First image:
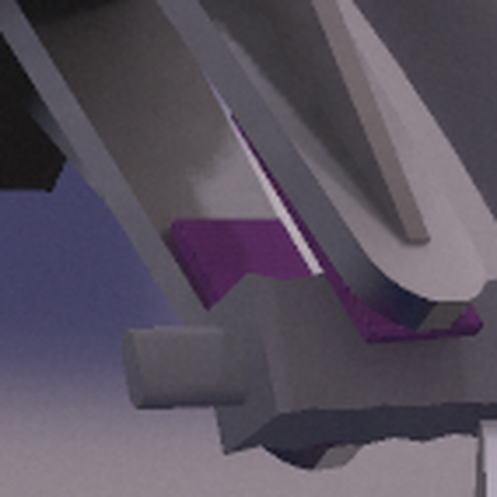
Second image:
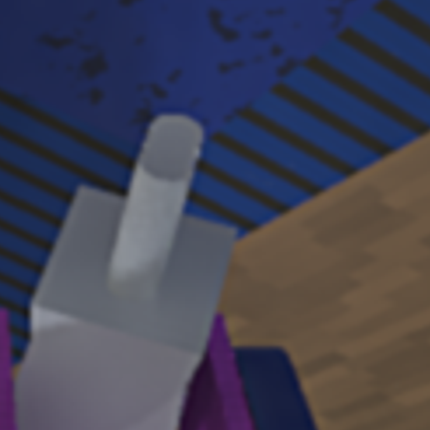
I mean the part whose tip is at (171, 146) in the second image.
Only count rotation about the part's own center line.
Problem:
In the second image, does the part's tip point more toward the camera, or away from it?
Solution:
toward
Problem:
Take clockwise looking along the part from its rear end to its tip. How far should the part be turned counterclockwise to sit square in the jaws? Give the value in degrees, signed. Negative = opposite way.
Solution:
-18
